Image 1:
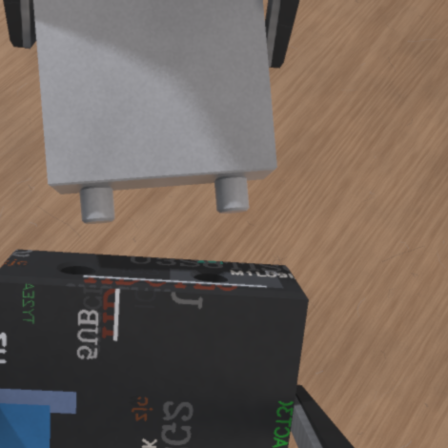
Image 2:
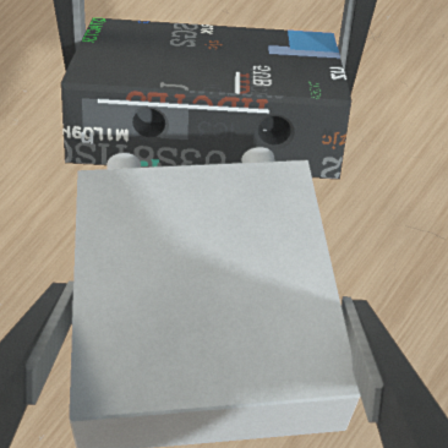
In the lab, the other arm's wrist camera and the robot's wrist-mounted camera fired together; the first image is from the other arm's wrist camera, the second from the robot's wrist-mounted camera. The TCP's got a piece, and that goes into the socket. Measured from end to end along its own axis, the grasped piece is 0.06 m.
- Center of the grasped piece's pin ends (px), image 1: [166, 217]
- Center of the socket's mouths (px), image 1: [145, 271]
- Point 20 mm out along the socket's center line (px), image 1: [150, 182]
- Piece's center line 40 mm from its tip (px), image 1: [151, 36]
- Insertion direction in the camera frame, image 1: [-0.07, 0.96, 0.28]
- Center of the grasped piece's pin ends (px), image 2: [191, 159]
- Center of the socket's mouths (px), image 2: [211, 128]
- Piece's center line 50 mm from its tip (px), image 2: [211, 371]
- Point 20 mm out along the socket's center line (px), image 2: [208, 173]
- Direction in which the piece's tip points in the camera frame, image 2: [-0.11, -0.73, 0.67]
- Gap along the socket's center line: 12.5 mm
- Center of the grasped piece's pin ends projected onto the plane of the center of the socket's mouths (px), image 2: [194, 132]
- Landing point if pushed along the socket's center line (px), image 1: [162, 271]
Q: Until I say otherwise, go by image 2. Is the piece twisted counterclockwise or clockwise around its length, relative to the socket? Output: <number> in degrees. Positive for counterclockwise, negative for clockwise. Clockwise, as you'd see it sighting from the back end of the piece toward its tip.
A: 1
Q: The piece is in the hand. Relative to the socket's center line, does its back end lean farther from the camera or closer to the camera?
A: Farther
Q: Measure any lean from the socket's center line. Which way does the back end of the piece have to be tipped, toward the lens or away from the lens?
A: Toward the lens
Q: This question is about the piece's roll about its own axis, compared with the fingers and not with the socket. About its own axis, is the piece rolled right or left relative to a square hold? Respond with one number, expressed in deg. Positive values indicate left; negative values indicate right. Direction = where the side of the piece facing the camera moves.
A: 0
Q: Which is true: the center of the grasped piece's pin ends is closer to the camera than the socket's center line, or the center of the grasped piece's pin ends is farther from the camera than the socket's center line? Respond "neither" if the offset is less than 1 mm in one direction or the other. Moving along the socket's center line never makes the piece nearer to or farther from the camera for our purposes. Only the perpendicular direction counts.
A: Farther
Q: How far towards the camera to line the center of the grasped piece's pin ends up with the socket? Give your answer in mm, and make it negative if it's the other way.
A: 1.4
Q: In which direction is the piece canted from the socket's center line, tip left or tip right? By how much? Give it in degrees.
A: Left, 9 degrees
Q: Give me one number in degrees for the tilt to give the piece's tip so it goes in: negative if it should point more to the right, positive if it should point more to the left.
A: -9°
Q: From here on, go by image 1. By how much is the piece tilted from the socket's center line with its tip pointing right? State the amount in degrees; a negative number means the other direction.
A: 8
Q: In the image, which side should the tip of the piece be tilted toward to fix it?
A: Left
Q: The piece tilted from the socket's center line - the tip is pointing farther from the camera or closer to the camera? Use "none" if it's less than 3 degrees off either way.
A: Closer
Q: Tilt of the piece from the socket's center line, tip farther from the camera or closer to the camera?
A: Closer
